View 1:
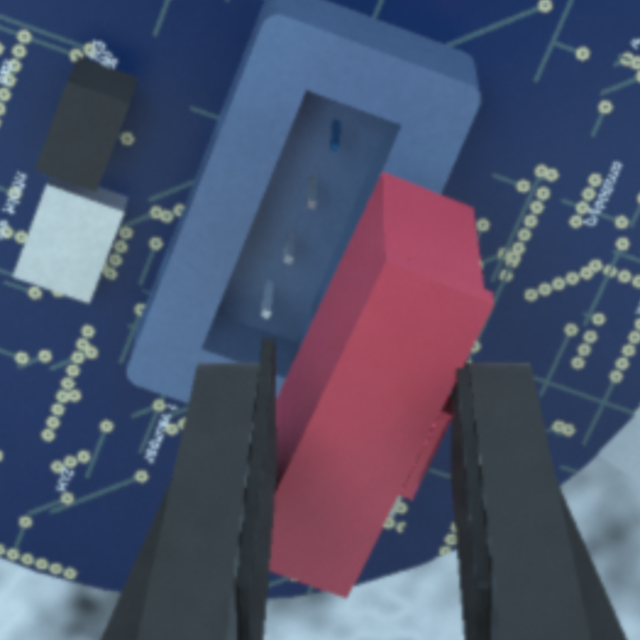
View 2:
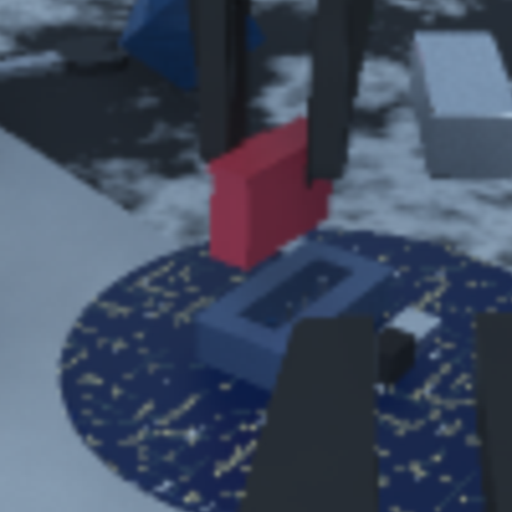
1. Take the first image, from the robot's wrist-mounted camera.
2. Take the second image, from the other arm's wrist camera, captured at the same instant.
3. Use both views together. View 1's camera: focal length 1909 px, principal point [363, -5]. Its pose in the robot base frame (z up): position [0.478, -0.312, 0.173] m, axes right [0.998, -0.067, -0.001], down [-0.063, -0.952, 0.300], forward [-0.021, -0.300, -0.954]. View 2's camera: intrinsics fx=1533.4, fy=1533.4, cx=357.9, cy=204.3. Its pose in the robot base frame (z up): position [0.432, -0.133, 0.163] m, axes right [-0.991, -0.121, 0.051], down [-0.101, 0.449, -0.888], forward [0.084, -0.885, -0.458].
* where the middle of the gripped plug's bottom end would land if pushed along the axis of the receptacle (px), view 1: [365, 272]
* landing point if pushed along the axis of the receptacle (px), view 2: [270, 279]
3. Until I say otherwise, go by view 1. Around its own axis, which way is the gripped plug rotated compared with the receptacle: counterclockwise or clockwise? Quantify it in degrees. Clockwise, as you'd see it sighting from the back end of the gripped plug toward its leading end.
2° clockwise
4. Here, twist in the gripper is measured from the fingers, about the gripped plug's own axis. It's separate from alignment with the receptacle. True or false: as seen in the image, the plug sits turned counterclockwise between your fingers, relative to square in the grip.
False
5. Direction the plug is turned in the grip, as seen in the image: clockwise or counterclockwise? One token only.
clockwise
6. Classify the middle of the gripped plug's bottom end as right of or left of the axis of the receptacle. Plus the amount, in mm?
6.2 mm right
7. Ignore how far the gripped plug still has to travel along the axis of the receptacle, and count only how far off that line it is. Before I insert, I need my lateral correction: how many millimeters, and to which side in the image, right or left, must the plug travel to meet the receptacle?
6.2 mm, left
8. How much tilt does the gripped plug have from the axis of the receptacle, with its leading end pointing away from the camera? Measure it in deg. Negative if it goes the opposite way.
0
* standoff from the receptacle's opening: 9.4 mm
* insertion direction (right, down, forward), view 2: [-0.05, 0.89, 0.46]
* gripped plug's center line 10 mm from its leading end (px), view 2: [273, 191]
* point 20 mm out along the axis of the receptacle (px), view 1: [291, 342]
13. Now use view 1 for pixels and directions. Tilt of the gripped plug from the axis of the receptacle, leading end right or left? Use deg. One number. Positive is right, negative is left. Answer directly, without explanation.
0
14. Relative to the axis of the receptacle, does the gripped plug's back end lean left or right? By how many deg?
0°
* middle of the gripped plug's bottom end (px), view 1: [365, 318]
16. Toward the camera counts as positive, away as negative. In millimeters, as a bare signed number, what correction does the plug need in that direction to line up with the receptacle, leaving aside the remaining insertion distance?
3.1
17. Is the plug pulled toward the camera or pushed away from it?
pushed
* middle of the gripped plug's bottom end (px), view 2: [272, 237]
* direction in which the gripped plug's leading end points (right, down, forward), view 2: [-0.05, 0.89, 0.46]
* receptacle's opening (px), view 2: [297, 292]
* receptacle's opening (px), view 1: [299, 239]
